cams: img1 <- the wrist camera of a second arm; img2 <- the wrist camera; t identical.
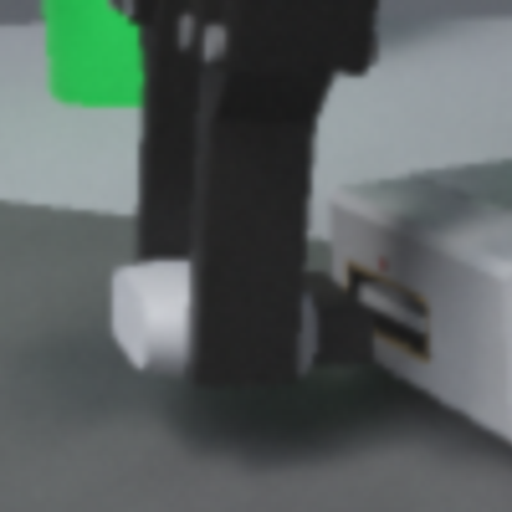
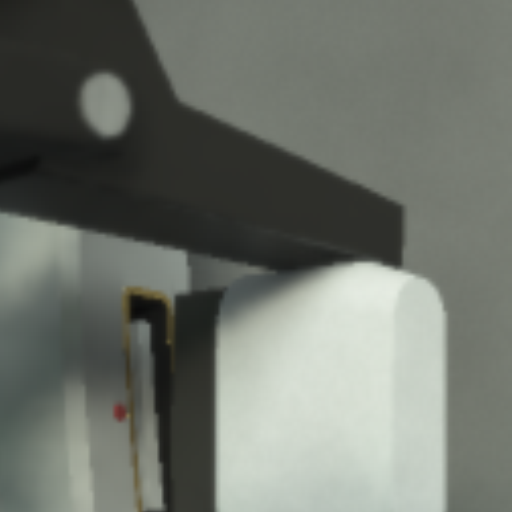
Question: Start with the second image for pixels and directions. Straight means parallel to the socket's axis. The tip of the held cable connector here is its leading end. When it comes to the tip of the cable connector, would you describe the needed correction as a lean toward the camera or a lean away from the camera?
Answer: Toward
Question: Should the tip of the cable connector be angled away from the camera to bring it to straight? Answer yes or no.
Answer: no
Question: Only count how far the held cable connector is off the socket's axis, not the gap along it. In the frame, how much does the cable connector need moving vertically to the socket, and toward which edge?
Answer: 1 mm, toward the top edge
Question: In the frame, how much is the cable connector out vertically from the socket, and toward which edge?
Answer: 1 mm, toward the bottom edge
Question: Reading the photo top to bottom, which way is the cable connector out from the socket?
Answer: Toward the bottom
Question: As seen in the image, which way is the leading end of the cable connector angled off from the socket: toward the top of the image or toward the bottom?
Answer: top
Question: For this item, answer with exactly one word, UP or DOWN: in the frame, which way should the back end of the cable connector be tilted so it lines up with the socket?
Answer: UP
